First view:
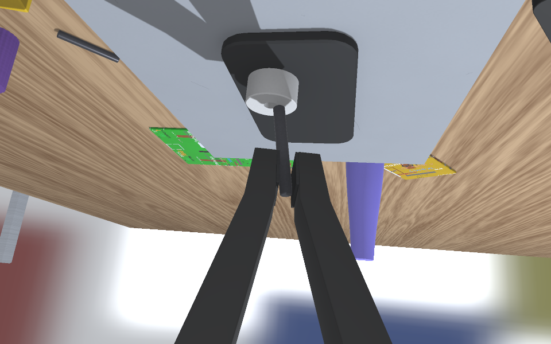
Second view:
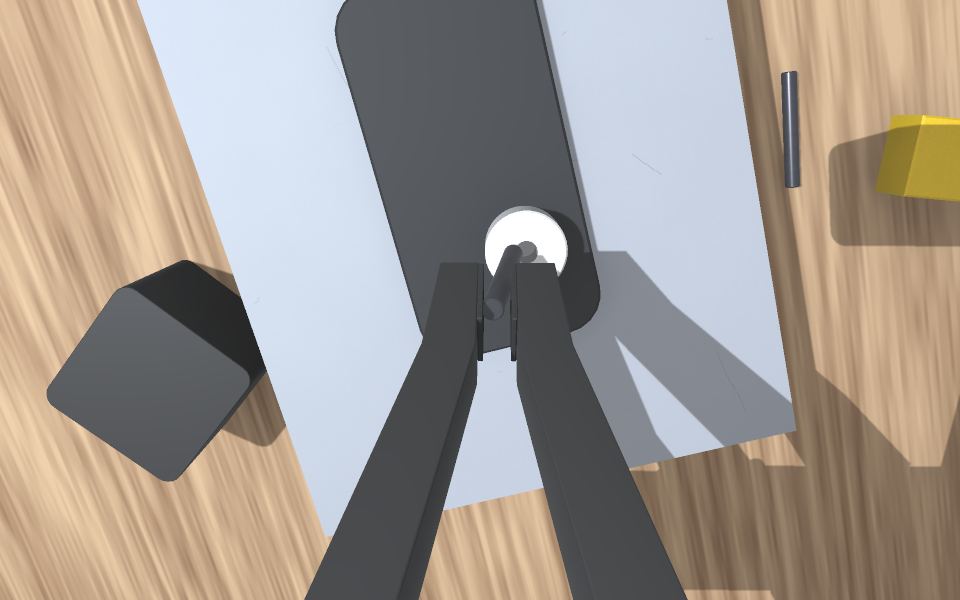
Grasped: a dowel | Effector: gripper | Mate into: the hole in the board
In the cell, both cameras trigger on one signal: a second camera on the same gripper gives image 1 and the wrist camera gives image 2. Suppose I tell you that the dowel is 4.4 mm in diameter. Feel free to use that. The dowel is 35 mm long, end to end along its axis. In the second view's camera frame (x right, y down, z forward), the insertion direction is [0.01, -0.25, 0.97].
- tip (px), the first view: (278, 107)
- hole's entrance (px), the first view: (270, 105)
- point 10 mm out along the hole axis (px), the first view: (268, 130)
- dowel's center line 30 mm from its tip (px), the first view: (285, 182)
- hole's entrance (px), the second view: (526, 252)
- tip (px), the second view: (513, 253)
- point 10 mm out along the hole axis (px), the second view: (528, 260)
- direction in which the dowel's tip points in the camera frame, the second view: [0.16, -0.37, 0.92]
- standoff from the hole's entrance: 0.5 mm
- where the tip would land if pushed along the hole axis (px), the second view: (513, 252)
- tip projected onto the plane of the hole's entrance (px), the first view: (279, 106)

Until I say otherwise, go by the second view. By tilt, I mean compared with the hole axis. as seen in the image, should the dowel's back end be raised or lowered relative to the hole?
it should be raised.

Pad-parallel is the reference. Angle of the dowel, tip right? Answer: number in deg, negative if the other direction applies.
8

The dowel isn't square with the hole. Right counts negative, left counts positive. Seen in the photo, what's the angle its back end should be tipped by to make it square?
-8°

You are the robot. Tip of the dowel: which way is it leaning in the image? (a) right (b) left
a

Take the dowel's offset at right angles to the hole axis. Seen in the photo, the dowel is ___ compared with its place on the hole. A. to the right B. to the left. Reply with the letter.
B

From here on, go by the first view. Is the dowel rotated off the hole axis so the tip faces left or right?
left
